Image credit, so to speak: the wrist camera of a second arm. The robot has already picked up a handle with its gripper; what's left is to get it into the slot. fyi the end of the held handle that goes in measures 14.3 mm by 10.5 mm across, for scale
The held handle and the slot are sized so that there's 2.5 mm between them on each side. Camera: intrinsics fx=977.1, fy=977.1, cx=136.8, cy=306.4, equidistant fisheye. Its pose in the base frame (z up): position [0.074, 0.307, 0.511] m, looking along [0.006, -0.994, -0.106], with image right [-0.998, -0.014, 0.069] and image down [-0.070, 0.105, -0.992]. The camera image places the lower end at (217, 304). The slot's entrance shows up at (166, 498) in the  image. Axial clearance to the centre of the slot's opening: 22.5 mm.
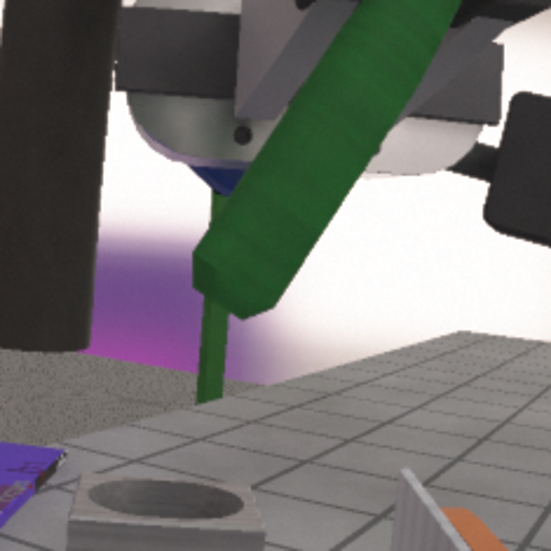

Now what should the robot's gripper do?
Tilt the handle's upper end 29° to the left and 5° toward the viewer, pivoting on its lower end. Turn it 20° clockwise, as seen from its upper end. Move the handle 4.7 mm to the left and 20.2 mm toward the viewer. Then push it straight in.

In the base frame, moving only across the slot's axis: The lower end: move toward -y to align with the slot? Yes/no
no

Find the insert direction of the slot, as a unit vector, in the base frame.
[0.00, 0.00, -1.00]

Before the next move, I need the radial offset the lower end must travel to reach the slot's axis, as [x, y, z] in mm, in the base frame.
[5.9, 19.9, 0.0]

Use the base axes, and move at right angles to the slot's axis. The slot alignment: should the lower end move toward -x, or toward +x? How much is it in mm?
5.9 mm +x

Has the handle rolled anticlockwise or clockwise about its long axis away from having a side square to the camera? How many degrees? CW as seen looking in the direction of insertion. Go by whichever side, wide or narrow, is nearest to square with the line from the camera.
26° anticlockwise
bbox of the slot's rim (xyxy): [88, 479, 243, 519]
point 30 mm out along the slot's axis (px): (184, 255)
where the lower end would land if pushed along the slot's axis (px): (204, 460)
